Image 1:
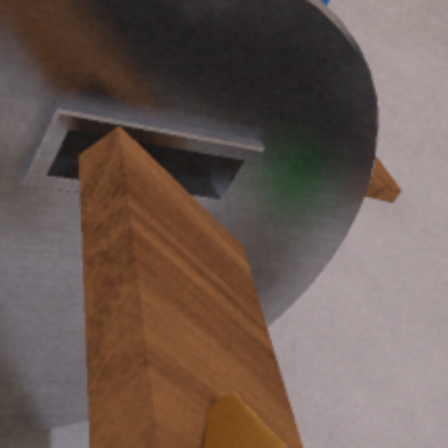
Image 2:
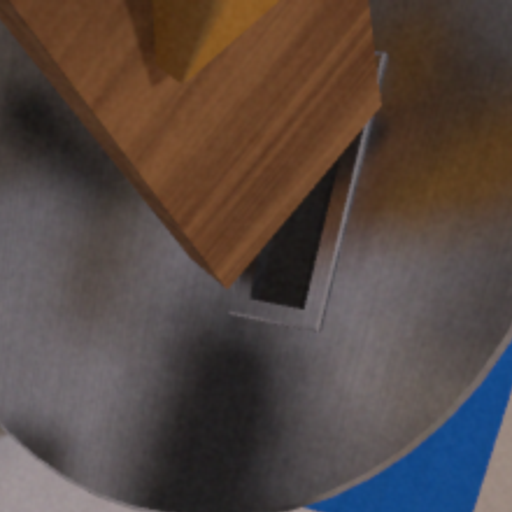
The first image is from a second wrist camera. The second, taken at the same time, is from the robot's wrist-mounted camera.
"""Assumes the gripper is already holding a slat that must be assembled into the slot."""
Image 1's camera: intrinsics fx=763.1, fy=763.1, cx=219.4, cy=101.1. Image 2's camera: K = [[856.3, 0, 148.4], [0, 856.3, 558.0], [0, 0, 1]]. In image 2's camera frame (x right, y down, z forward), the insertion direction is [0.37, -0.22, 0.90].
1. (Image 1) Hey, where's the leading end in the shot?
[165, 202]
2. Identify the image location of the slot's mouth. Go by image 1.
[151, 167]
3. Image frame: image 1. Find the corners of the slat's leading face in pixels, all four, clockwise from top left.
[78, 154], [119, 125], [242, 243], [205, 268]
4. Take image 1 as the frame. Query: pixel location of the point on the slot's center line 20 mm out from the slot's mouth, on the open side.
[203, 271]
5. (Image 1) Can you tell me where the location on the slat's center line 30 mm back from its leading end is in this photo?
[199, 383]
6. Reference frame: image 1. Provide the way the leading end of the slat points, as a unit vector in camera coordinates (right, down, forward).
[-0.18, -0.52, 0.84]
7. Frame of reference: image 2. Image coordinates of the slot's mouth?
[302, 191]
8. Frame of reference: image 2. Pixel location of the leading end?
[282, 185]
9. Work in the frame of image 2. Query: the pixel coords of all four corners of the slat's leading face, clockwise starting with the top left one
[340, 76], [381, 106], [227, 290], [190, 259]
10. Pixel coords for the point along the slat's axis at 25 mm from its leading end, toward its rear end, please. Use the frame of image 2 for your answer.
[238, 75]
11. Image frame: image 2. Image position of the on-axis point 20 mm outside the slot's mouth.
[263, 159]
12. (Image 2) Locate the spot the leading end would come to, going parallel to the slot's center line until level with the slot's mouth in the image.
[293, 193]
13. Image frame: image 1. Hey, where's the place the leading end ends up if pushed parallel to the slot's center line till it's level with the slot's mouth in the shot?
[151, 173]
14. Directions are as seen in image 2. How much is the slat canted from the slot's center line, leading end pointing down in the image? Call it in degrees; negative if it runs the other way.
13
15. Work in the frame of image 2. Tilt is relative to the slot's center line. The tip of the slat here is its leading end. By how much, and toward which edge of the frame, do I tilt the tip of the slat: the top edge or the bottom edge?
13° toward the top edge
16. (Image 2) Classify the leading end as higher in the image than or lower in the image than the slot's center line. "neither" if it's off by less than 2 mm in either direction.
neither
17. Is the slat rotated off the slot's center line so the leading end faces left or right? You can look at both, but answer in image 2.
left
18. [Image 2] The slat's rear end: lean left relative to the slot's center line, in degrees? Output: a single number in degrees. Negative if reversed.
-3
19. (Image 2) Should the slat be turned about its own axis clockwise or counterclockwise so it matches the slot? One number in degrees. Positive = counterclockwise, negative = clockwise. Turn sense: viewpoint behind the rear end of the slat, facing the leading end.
27
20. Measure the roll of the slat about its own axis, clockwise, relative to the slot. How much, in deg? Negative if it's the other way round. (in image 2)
27
